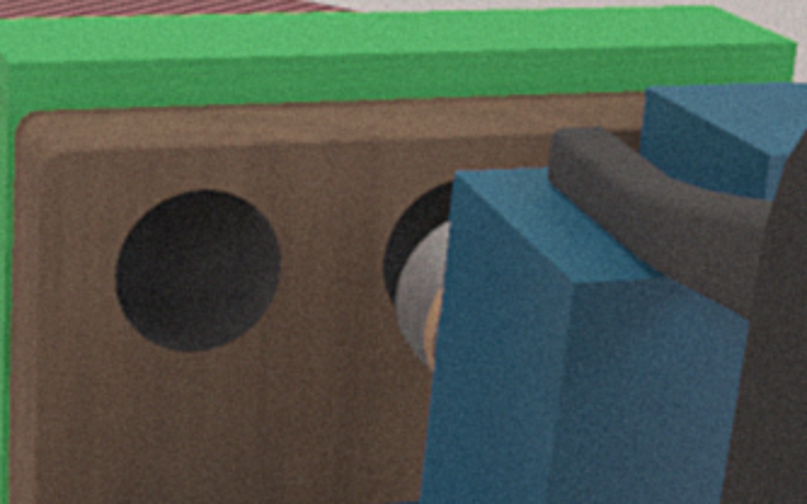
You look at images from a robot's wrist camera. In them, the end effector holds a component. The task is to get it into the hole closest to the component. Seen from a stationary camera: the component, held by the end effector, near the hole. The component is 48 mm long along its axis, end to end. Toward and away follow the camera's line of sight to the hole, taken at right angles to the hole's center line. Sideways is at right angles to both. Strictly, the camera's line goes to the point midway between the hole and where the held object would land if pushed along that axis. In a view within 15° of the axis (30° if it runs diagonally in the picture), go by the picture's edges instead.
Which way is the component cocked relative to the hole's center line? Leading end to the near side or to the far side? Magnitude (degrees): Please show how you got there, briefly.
Leading end at (474, 289)
30 mm back along its center line: (577, 397)
If it were straight, that would be at (578, 381)
The difference has a component of 9.4 px to the far side
At about 7.46 px/mm, that's 9.4 / 7.46 = 1.3 mm
Its back end leans asin(1.3 / 30) = 2° that way, so its leading end points to the near side
Answer: near side, 2°
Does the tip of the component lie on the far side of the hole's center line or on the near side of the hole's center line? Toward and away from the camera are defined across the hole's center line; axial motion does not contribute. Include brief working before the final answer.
Leading end at (474, 289), hole at (461, 257)
Gap along the axis ≈ 12.5 mm
Pushed straight in, it lands at (437, 255)
Its miss has a component of 19.4 px to the near side
Scale that way ≈ 6.61 px/mm
Offset = 19.4 / 6.61 = 2.9 mm
Answer: near side
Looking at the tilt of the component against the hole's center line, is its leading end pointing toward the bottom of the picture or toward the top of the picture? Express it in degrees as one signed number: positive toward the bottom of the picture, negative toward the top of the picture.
-3
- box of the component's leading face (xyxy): [397, 213, 550, 363]
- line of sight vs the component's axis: 34°
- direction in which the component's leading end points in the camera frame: [-0.25, -0.33, 0.91]
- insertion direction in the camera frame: [-0.25, -0.27, 0.93]
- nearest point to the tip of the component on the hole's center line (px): (499, 290)
